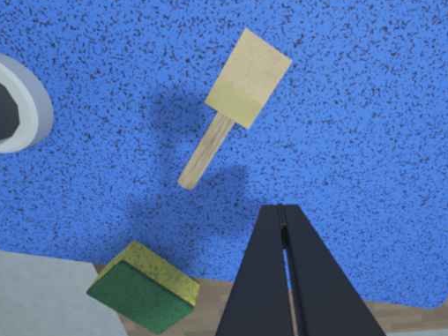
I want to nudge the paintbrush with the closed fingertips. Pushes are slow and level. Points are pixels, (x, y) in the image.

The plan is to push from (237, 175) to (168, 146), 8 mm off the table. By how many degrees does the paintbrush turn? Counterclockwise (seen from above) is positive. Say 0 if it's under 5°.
-30
